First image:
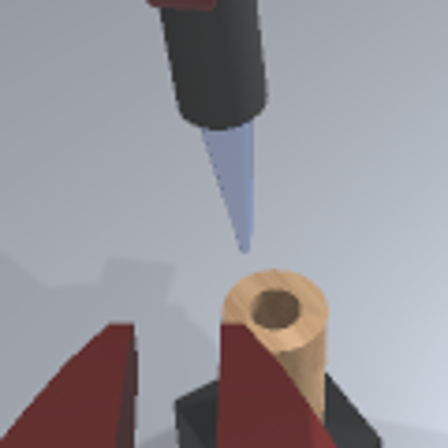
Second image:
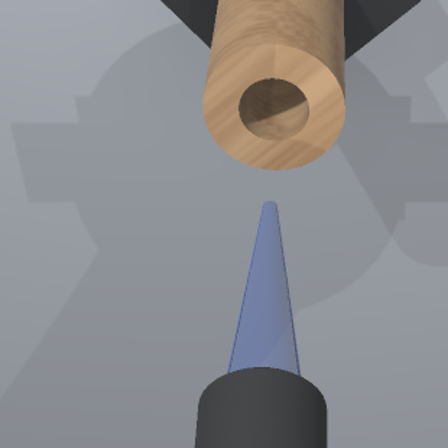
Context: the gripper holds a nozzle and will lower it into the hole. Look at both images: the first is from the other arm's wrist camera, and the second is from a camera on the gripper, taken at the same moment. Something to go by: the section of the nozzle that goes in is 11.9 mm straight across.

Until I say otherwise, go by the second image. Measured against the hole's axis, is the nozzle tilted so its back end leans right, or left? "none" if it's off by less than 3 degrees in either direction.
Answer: none

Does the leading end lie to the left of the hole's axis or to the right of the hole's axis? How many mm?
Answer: 0 mm

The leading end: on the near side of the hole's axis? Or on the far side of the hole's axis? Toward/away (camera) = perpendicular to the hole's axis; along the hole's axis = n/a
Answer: Far side

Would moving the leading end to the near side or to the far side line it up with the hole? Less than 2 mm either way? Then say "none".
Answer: Near side

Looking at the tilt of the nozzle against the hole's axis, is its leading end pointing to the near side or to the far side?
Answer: Near side

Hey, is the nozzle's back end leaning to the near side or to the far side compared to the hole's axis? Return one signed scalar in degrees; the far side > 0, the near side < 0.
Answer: 4.4
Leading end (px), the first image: (245, 250)
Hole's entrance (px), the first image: (275, 309)
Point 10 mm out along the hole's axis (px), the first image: (274, 281)
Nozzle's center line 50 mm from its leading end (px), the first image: (218, 75)
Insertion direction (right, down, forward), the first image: [0.02, 0.76, 0.65]
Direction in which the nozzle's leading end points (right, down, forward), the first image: [0.10, 0.75, 0.65]
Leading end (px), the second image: (270, 206)
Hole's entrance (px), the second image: (274, 110)
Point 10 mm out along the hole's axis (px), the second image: (271, 141)
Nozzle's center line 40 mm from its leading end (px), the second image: (263, 389)
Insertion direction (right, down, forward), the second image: [0.00, -0.70, 0.71]
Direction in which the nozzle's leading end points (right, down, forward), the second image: [-0.01, -0.76, 0.66]
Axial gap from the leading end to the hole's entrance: 19 mm
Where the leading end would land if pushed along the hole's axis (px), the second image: (274, 142)
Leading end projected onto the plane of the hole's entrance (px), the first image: (247, 305)

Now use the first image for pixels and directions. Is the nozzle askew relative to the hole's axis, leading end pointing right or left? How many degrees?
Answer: Right, 4.5 degrees
